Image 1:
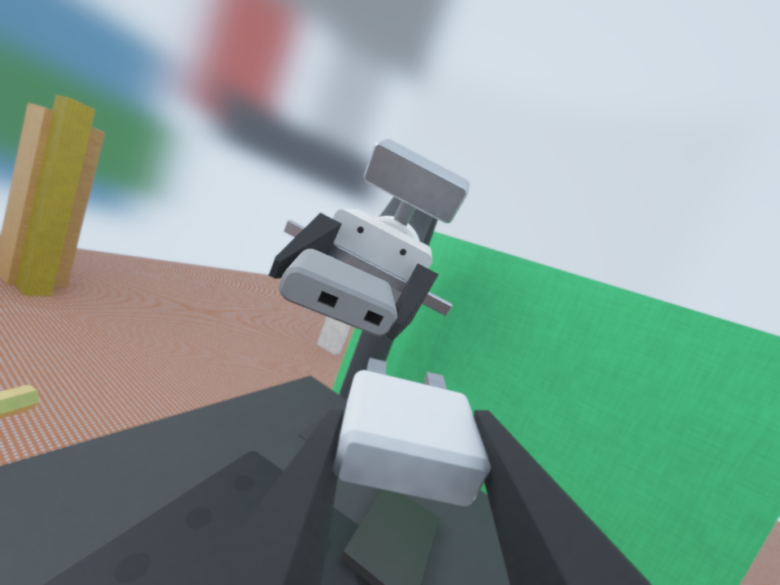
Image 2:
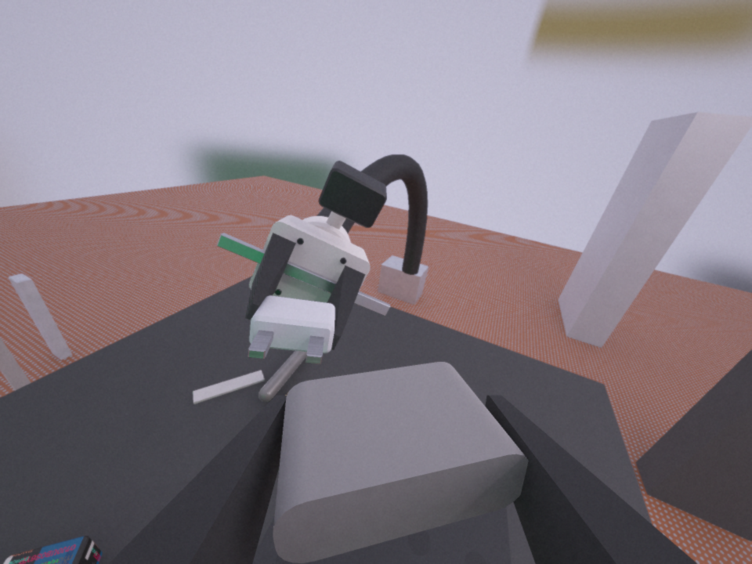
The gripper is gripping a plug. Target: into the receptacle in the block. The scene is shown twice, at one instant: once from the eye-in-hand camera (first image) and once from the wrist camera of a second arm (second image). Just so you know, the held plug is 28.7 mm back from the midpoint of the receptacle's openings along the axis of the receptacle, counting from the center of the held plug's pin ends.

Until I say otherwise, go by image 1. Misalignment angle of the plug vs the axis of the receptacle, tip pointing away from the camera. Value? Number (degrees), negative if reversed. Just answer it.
3

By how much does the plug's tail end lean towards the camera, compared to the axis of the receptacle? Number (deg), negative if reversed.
3

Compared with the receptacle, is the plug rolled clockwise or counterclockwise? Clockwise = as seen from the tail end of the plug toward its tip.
Counterclockwise

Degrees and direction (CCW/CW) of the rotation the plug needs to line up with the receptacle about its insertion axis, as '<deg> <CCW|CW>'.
11 CW

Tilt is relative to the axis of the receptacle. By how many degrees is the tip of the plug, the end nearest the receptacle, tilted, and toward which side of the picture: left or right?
5° to the right

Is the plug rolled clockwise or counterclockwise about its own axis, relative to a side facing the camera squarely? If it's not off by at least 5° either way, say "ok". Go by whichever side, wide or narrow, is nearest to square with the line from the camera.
Clockwise

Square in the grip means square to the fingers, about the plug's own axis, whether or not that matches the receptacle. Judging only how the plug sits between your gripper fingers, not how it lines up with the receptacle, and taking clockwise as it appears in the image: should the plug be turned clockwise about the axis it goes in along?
No

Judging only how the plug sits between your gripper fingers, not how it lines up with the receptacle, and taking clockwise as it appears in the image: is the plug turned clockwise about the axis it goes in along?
Yes

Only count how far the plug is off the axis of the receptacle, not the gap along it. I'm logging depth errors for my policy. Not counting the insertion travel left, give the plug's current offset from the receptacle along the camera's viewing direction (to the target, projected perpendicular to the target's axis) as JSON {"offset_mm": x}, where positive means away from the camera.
{"offset_mm": 13.8}

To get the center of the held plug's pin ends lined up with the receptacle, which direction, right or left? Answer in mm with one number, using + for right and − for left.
-20.2

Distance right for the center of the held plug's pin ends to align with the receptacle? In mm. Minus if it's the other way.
-20.2
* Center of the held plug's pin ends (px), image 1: (405, 370)
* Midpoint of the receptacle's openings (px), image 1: (351, 309)
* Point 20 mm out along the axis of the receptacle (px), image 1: (348, 330)
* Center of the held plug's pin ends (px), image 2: (285, 357)
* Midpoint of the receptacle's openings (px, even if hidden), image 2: (358, 391)
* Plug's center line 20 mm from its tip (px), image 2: (293, 332)
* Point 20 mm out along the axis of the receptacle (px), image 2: (349, 356)
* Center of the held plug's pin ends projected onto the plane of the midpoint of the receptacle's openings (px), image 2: (278, 410)
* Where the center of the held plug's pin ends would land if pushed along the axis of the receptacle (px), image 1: (397, 333)
